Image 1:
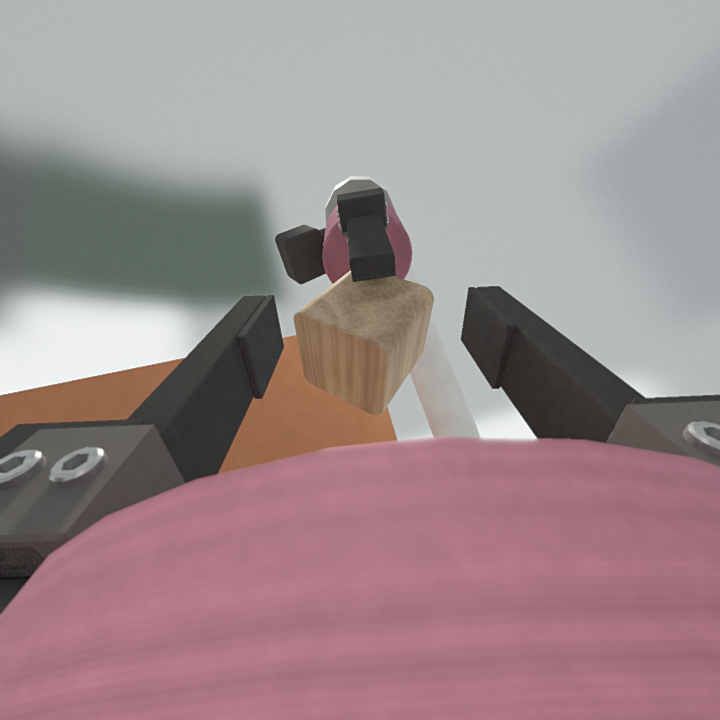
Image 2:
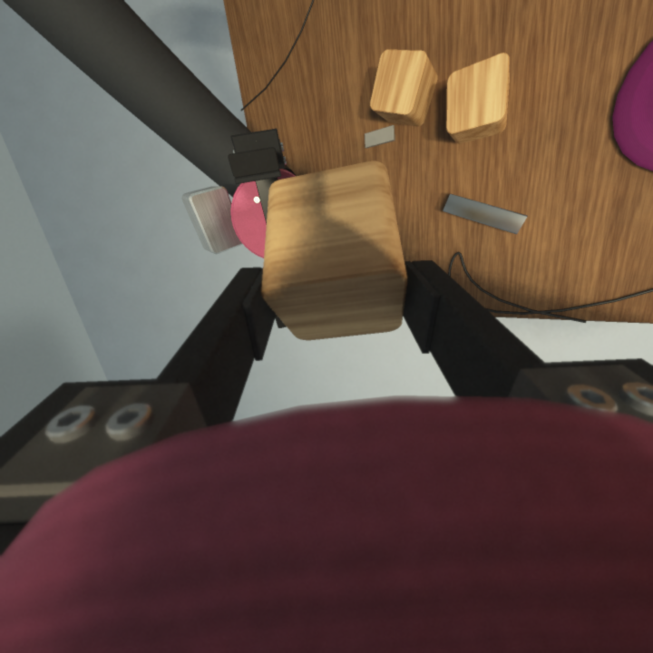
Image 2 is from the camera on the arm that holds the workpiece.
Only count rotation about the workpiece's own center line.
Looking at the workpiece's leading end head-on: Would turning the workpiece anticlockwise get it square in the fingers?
Yes
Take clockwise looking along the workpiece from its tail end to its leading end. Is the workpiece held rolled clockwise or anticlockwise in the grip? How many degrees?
10° anticlockwise
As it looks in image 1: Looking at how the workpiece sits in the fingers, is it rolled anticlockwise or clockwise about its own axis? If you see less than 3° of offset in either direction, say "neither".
Clockwise
